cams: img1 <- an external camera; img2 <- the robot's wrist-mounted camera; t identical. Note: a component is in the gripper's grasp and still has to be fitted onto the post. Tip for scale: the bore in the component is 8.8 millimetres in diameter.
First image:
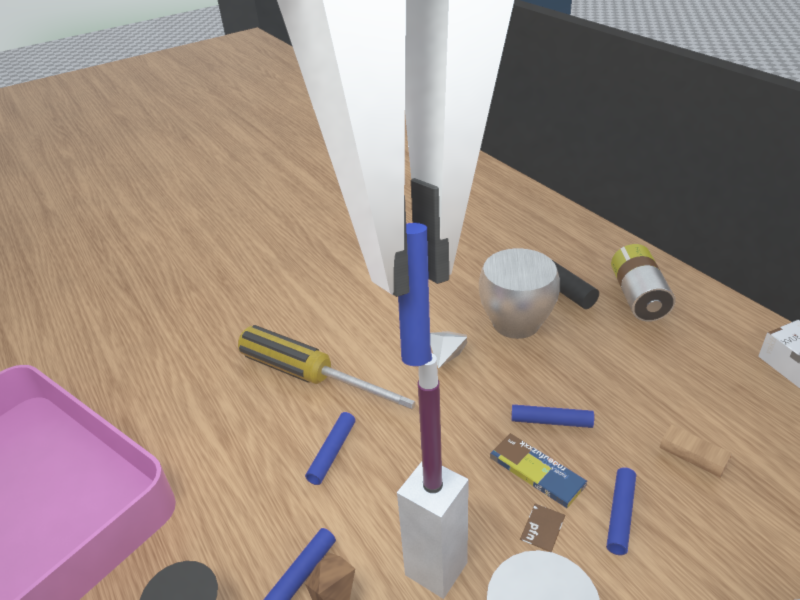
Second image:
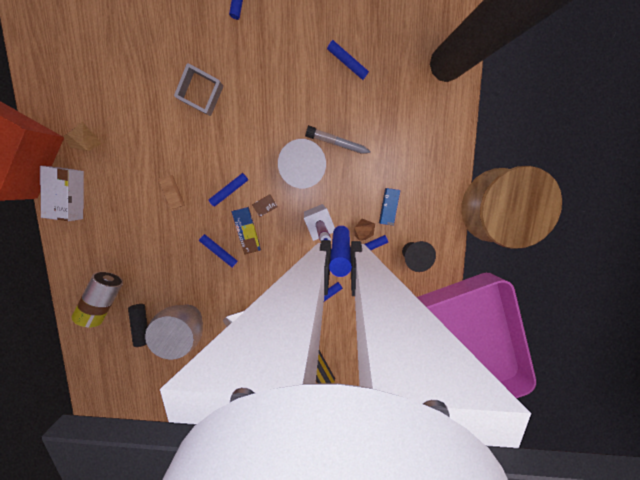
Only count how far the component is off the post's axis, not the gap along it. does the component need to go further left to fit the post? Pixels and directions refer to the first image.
no
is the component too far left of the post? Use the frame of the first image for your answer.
yes
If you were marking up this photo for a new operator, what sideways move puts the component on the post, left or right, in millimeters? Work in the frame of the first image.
Right, 4.5 mm
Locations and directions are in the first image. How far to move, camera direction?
11.5 mm away from the camera.
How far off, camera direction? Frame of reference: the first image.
11.5 mm too close to the camera.
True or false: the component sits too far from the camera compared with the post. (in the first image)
False
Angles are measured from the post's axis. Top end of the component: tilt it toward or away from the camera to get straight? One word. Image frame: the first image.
toward
